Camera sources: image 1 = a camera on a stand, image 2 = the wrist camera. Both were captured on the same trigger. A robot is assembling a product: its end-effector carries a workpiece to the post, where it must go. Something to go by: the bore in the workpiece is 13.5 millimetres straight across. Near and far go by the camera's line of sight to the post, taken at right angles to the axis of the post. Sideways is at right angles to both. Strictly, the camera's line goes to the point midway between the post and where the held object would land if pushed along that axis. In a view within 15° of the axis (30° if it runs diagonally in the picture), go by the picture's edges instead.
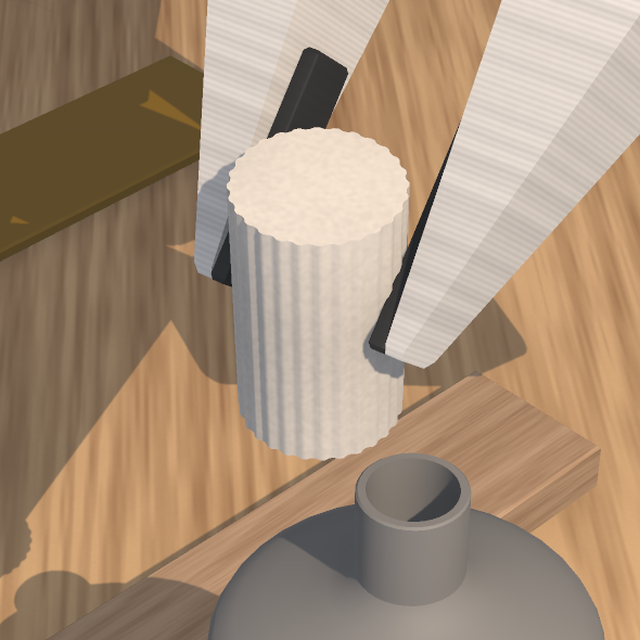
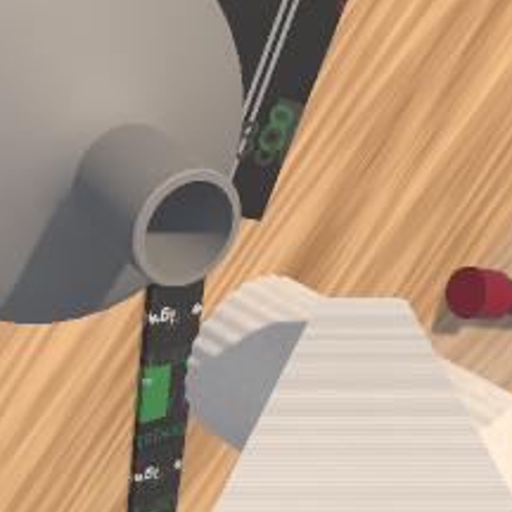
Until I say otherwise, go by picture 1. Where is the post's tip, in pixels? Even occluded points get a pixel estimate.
(413, 489)
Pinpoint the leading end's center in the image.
(321, 399)
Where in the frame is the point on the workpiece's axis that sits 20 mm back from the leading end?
(319, 266)
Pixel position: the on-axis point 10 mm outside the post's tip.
(415, 420)
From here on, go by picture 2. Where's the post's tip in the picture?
(190, 230)
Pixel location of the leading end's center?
(251, 356)
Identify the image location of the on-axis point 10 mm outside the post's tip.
(249, 276)
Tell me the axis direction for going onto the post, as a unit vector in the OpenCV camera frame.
[-0.66, -0.55, 0.52]
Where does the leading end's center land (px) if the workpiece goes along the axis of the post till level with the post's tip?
(209, 320)
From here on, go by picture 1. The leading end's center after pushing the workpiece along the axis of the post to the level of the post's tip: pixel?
(320, 452)
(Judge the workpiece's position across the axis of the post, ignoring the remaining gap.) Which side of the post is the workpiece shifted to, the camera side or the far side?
The far side, 6.0 mm.
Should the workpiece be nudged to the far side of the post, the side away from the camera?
No
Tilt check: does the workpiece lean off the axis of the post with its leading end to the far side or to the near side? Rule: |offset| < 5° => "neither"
far side
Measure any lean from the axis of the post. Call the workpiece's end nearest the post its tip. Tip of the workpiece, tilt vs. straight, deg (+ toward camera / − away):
-7°
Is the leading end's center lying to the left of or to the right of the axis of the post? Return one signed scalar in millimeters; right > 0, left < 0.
-10.4
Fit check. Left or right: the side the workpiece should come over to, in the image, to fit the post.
Right
